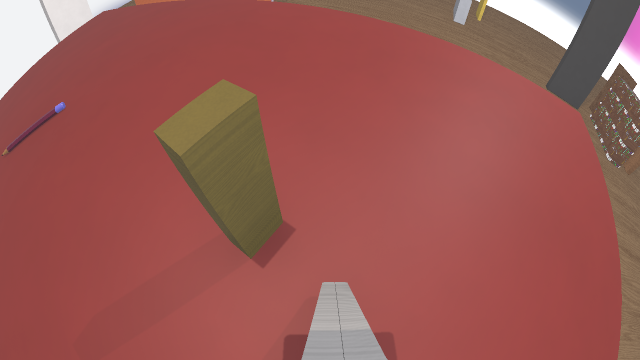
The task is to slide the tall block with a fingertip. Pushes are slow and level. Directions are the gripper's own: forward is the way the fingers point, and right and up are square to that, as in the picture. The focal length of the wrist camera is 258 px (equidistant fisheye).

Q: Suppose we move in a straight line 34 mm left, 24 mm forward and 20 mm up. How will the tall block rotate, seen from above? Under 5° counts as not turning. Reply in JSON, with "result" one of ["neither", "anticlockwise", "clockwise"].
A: {"result": "anticlockwise"}

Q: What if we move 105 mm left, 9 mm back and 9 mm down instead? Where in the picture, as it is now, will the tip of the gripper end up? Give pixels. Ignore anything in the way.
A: (135, 288)

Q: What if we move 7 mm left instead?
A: (319, 286)
